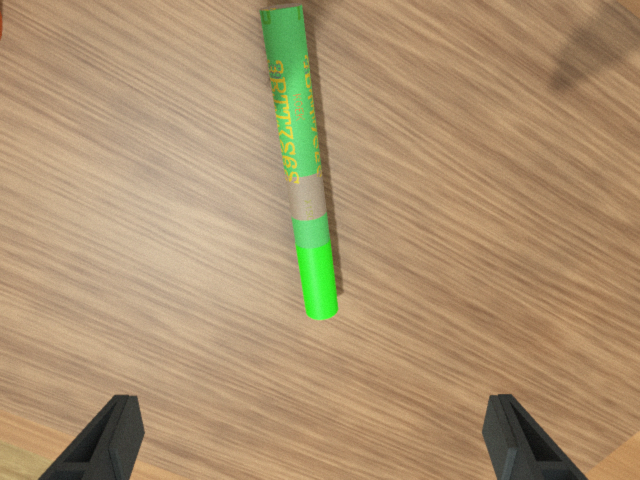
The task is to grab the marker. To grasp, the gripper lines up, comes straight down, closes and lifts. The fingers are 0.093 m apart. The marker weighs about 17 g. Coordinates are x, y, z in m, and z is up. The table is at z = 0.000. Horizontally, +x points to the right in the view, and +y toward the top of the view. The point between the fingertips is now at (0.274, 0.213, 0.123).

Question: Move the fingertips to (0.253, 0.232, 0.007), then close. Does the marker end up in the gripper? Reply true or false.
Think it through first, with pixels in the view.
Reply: Open fingertips: (157, 179) and (371, 180)
Their height above the table: 0.007 m
Way in: clear.
The fingers overlap it by 0.009 m from their tips.
Width at the pads: 0.016 m
Once gripped, the pads press on it head-on.
Weight: about 17 g
Center of mass: (304, 180), 0.000 m horizontally from the middle of where it's gripped
The pads can hold that.
Answer: true

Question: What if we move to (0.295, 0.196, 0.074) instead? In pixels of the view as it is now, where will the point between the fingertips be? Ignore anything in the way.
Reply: (370, 343)

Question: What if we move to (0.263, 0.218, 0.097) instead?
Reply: (275, 337)
